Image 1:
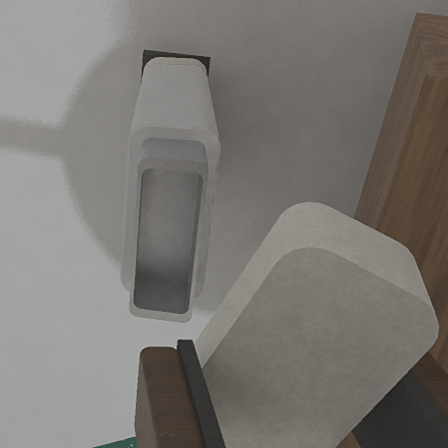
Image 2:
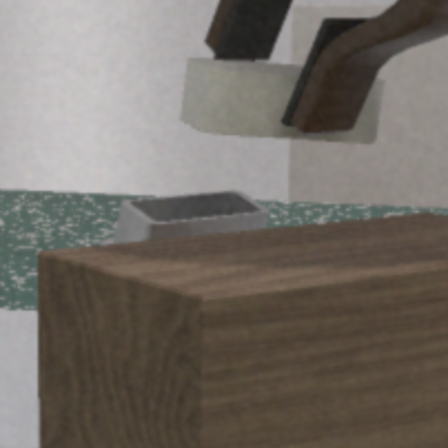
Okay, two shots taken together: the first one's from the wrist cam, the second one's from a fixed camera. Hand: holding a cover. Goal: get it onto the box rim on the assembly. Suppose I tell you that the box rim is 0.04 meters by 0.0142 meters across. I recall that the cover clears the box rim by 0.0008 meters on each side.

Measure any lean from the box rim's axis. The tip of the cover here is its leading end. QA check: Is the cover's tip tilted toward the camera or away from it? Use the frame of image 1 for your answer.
The tip is tilted 4° away from the camera.
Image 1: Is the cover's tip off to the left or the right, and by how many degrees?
The right, 10°
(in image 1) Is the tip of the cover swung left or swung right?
It's swung right.
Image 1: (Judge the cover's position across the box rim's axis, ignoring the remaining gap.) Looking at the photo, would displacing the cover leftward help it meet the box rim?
Yes
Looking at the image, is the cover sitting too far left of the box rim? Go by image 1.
No
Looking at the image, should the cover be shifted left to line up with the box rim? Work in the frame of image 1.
Yes
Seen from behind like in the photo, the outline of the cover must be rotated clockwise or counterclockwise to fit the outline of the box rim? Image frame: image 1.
counterclockwise
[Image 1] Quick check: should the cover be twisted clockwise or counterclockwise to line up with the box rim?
counterclockwise
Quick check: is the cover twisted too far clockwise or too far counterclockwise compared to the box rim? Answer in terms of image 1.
clockwise
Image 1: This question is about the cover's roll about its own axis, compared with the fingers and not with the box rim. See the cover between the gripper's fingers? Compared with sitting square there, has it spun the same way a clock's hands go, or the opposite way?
It has spun the same way as a clock's hands, by 22°.
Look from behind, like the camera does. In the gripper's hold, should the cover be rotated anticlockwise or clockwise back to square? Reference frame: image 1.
It should be rotated anticlockwise by 22 degrees.
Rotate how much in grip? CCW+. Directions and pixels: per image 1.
+22°
